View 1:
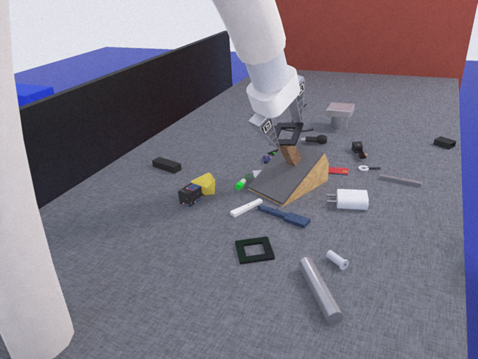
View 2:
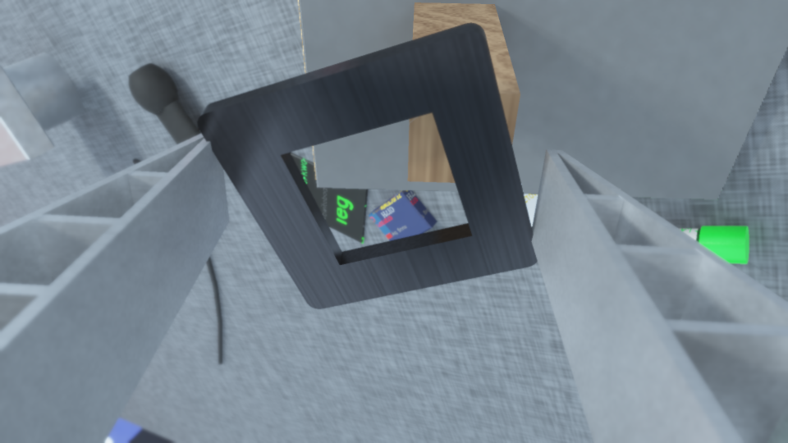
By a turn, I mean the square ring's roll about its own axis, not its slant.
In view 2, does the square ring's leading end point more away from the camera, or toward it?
Away
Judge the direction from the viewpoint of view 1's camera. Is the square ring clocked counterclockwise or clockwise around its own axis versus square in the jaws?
Counterclockwise
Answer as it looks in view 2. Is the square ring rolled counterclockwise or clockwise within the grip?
Counterclockwise
